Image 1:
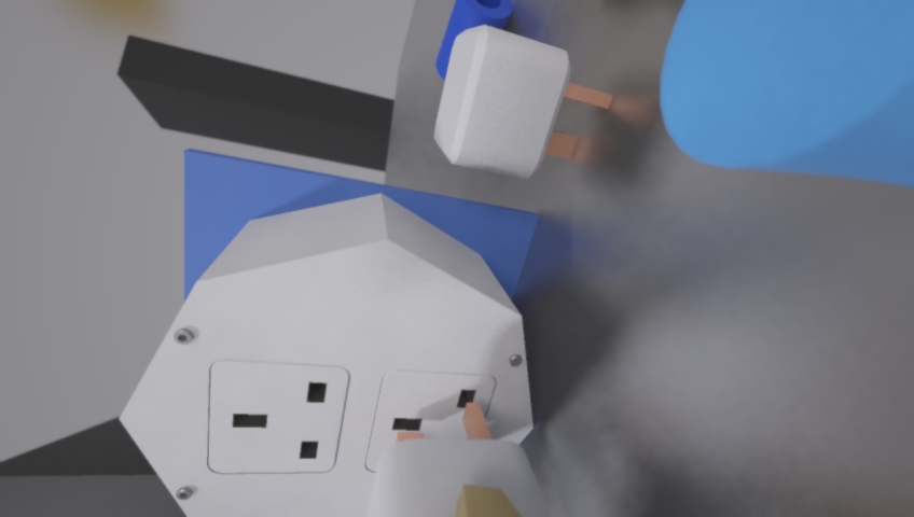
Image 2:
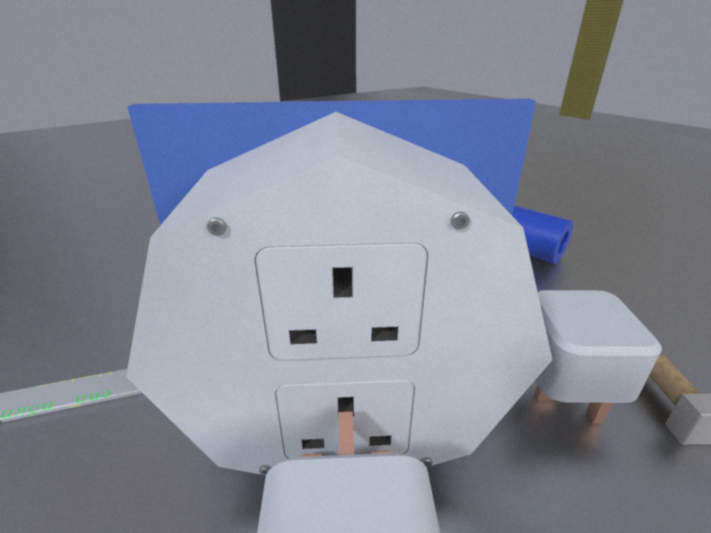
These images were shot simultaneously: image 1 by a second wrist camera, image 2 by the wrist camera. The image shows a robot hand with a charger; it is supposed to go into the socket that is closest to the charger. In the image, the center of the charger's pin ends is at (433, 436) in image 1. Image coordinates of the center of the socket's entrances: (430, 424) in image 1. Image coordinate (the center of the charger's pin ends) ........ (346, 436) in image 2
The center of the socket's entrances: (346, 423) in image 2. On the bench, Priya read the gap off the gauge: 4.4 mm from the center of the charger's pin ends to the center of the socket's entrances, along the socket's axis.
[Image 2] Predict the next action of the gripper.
It's lined up and straight, so guide it straight in.
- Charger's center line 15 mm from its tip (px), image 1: (441, 478)
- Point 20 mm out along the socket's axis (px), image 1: (440, 479)
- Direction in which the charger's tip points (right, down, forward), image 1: [-0.20, -0.39, 0.90]
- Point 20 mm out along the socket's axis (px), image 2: (348, 485)
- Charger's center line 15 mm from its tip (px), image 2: (347, 483)
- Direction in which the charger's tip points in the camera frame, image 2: [-0.04, -0.51, 0.86]
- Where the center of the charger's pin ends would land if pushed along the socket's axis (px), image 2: (345, 423)
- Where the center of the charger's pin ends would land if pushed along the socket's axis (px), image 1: (430, 425)
